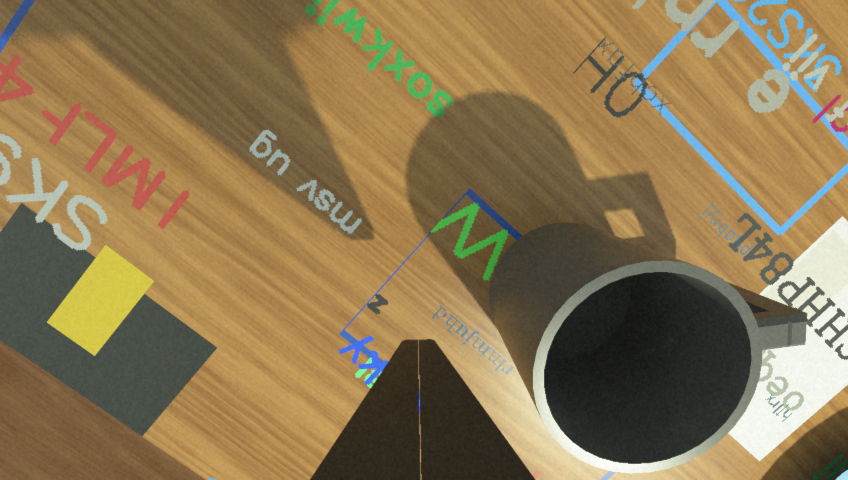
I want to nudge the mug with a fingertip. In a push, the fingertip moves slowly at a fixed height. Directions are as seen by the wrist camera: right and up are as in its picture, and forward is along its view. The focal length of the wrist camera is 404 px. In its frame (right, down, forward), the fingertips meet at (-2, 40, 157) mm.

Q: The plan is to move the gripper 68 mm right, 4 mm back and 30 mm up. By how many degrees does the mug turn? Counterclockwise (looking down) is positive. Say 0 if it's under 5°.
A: -36
